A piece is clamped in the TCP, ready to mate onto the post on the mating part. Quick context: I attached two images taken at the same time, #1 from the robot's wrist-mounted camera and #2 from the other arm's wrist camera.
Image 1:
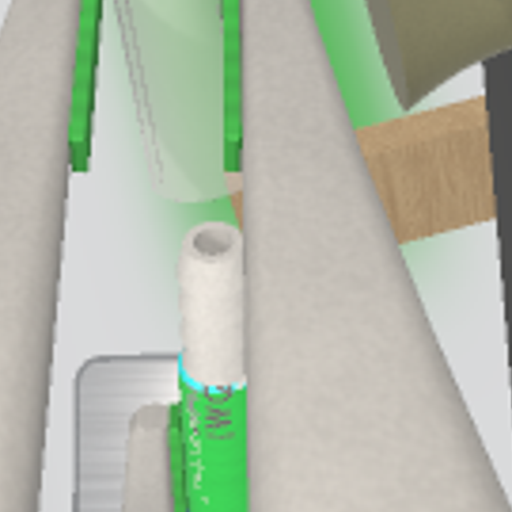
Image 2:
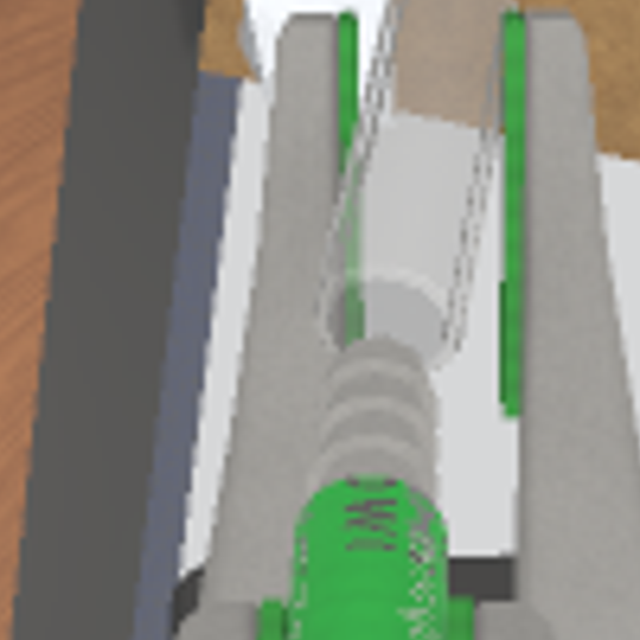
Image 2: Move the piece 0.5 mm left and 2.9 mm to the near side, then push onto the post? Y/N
No. Tilt the piece's rear end 7° left and 11° to the far side, pivoting on its leading end. Then make that move, and guide it straight on.
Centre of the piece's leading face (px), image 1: (205, 176)
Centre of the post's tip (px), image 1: (213, 241)
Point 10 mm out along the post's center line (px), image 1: (209, 167)
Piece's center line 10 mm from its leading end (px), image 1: (188, 87)
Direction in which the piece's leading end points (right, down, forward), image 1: [0.16, 0.93, 0.34]
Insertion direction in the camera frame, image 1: [0.03, 0.86, 0.51]
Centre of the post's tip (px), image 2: (377, 378)
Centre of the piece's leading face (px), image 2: (387, 326)
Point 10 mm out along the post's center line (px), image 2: (380, 299)
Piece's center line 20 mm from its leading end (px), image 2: (424, 148)
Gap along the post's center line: 11.2 mm
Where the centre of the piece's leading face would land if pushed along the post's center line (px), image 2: (384, 414)
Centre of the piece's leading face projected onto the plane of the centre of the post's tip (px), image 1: (209, 260)
